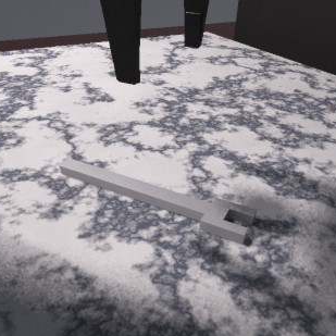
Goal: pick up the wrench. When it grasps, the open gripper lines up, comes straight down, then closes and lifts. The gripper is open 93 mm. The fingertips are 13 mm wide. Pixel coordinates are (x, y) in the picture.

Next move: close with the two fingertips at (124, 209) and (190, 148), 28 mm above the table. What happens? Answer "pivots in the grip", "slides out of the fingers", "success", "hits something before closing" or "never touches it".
never touches it
